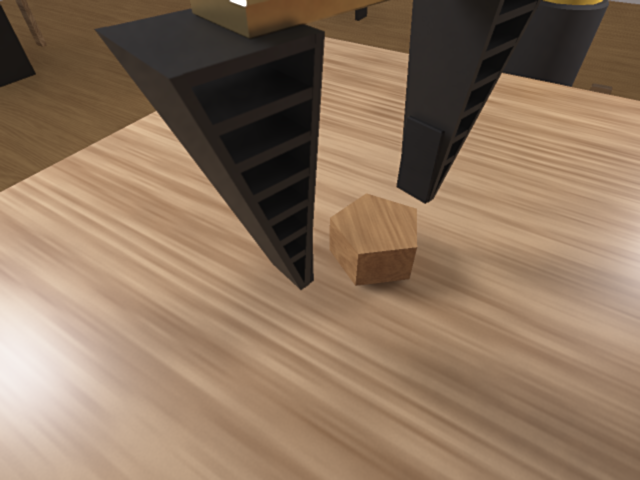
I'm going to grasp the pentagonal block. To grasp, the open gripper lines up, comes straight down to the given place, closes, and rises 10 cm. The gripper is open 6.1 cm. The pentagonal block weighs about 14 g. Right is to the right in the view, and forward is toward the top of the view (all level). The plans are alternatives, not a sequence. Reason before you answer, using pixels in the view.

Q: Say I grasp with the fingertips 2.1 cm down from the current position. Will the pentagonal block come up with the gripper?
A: Open fingertips: [301, 303] and [403, 231]
Their height above the table: 1.4 cm
Way in: a finger hits the pentagonal block at [395, 211].
Answer: No.

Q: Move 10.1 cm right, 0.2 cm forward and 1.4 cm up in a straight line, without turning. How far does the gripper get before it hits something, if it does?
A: Path of the gripper's tip: [359, 228] to [637, 196]
Height above the table: 3.5 cm to 4.9 cm
Nothing is in the way.
Answer: All the way

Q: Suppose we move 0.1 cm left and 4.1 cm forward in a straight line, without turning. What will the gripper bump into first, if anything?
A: Path of the gripper's tip: [359, 228] to [351, 168]
Height above the table: 3.5 cm to 3.5 cm
Nothing is in the way.
Answer: Nothing
